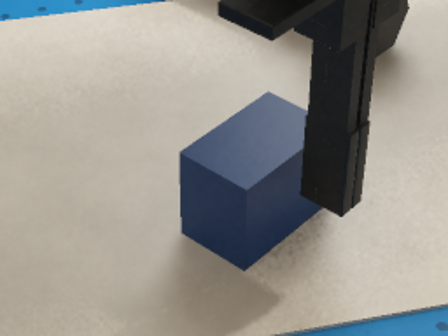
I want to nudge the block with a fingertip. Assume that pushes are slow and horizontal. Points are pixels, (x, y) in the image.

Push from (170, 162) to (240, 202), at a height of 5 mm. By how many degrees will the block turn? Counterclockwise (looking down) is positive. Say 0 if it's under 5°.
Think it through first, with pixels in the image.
In the image, it goes mostly right.
The center of mass is at (256, 179). Projected to the push's height, it's at (255, 210).
The push's line passes through the center of mass.
Pushing right, through the center of mass, slides it with almost no turn.
Answer: 0
